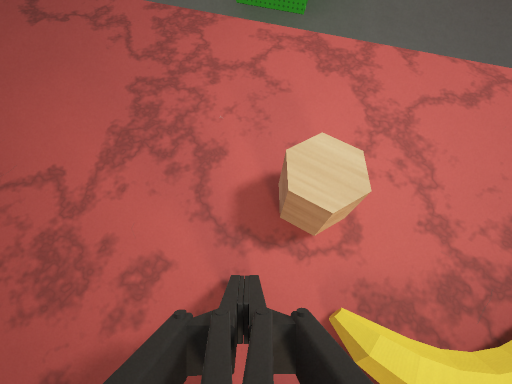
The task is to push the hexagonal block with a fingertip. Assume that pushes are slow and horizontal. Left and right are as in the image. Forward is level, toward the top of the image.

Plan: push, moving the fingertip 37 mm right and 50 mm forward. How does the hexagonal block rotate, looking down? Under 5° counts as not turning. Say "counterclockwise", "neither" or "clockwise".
neither

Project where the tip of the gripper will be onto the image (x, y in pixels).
[301, 210]
